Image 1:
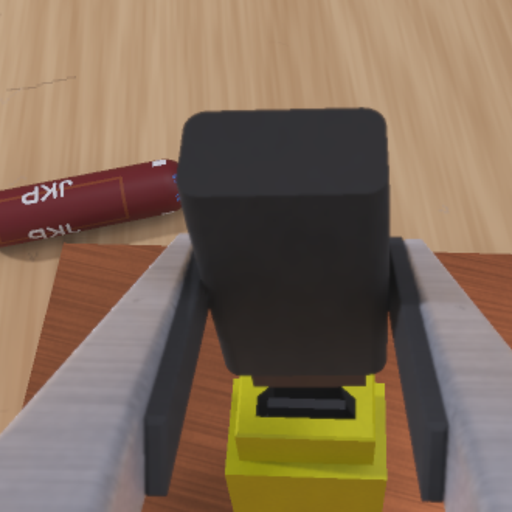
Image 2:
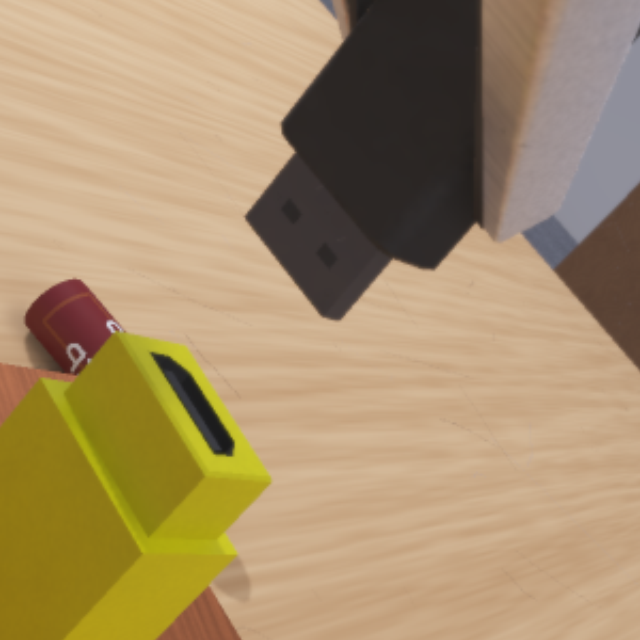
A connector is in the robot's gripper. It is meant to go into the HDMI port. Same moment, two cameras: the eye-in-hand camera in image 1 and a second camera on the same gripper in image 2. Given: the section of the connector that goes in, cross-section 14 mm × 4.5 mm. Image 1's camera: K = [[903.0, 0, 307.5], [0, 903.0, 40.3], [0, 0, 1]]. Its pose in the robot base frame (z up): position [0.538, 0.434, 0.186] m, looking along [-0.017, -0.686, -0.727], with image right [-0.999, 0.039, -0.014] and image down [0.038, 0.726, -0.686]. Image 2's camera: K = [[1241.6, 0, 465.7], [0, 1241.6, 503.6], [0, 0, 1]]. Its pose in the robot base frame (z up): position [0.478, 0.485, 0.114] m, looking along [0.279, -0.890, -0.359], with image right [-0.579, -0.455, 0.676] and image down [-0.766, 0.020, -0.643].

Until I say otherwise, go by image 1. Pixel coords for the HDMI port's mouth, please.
[306, 401]
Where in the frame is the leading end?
[310, 370]
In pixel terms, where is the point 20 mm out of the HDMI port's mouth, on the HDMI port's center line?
[303, 339]
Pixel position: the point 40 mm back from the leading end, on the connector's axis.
[288, 190]
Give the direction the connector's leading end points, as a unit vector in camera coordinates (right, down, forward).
[0.05, 0.69, 0.73]
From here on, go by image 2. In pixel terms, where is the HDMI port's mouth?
[196, 404]
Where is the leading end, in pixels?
[295, 271]
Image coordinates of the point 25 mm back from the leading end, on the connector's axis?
[466, 64]
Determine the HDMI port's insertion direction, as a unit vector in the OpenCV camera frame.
[-0.68, 0.64, 0.36]
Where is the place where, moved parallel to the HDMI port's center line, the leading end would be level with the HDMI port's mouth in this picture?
[176, 407]
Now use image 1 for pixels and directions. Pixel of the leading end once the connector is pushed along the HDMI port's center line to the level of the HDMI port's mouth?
[311, 427]
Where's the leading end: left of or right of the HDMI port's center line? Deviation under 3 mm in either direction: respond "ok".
ok
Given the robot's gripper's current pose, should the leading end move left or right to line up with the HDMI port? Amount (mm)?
left, 0.7 mm
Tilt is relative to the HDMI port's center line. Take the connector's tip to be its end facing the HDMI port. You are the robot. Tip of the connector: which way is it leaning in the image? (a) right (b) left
a
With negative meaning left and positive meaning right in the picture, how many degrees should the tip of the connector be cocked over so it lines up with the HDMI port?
-2°
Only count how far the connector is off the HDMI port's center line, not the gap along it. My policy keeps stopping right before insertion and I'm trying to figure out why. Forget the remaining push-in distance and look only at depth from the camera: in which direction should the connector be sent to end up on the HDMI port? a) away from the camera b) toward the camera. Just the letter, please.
a
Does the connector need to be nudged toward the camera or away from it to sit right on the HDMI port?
Away from it
